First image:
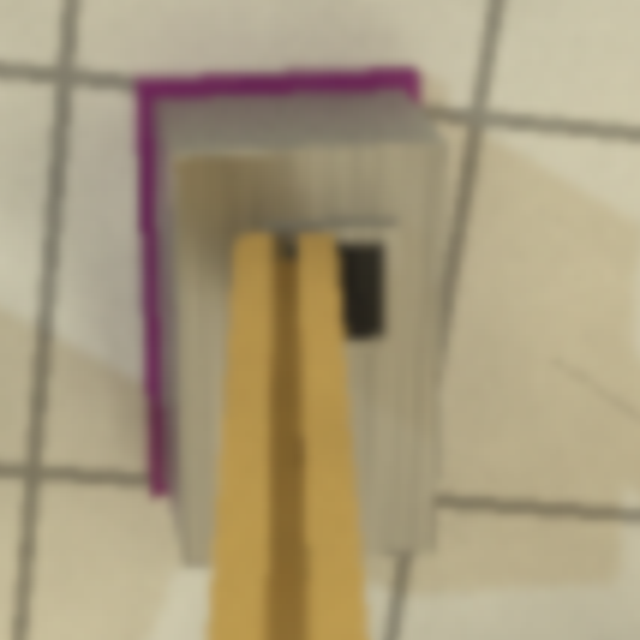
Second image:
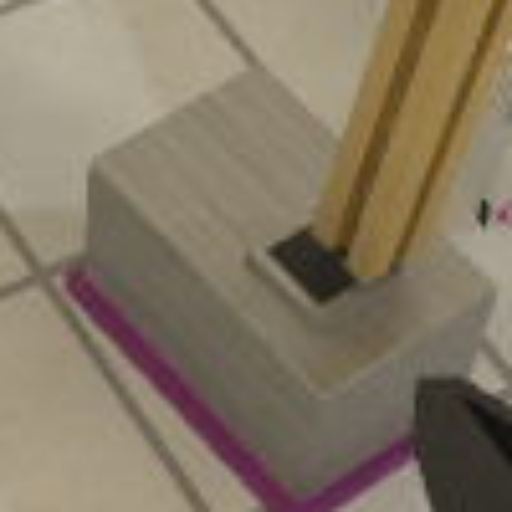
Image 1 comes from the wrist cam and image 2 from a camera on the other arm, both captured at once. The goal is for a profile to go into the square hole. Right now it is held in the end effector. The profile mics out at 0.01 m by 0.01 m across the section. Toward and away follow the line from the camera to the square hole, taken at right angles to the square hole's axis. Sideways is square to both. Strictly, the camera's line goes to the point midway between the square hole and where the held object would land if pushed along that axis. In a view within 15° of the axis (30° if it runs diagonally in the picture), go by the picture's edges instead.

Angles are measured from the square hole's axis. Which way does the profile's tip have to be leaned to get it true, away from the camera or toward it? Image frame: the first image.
Toward

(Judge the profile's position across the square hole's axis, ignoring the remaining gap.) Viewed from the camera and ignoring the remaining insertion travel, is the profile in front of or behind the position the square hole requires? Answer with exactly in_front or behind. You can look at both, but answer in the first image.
in_front

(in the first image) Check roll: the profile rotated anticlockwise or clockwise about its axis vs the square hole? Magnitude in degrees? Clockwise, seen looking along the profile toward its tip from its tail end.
0°

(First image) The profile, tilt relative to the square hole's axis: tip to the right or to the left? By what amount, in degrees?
right, 6°
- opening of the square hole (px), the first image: (336, 292)
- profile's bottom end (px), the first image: (285, 282)
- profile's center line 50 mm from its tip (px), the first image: (286, 455)
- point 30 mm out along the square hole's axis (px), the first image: (384, 390)
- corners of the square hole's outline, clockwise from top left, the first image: (286, 245), (386, 241), (384, 338), (286, 343)
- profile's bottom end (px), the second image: (367, 242)
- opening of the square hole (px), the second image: (324, 258)
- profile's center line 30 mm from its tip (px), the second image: (432, 68)
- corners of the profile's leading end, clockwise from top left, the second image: (309, 231), (369, 200), (424, 252), (364, 285)
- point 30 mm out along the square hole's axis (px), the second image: (357, 97)
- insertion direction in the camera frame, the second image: [0.04, 0.56, 0.83]
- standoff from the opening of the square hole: 0.8 mm
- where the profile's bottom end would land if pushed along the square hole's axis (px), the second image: (366, 246)
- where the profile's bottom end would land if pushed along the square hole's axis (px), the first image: (284, 280)
